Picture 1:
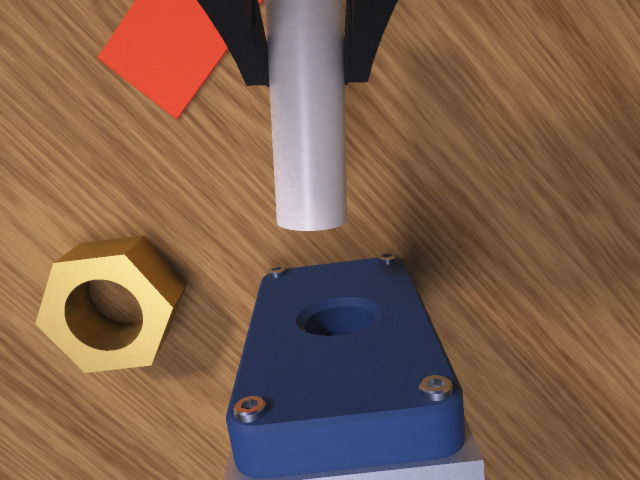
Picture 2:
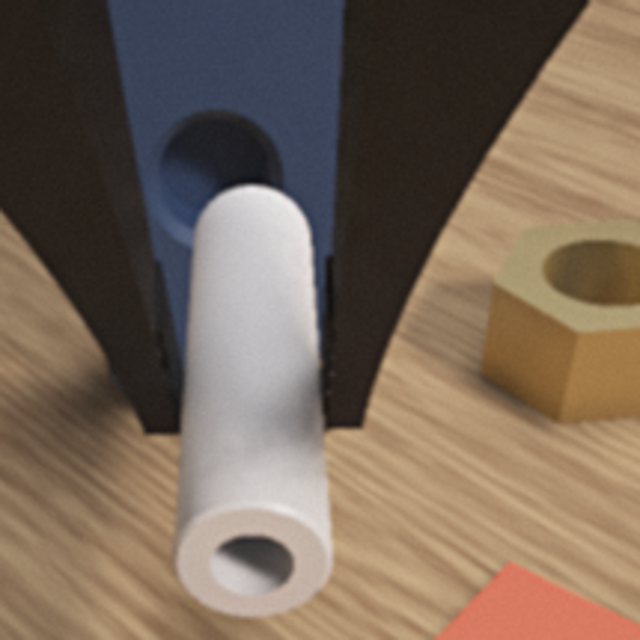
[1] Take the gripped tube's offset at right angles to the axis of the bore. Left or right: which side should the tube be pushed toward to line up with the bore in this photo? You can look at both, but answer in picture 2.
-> left

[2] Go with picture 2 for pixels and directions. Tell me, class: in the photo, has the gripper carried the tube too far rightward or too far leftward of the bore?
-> It has carried it too far rightward.

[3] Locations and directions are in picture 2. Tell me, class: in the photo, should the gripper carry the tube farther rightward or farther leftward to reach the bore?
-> It should carry it farther leftward.

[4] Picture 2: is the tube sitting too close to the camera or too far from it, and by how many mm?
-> too close to the camera, 2.9 mm

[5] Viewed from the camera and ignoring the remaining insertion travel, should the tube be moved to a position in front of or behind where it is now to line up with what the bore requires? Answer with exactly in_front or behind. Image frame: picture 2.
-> behind

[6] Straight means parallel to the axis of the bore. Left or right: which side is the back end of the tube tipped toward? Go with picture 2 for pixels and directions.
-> Left
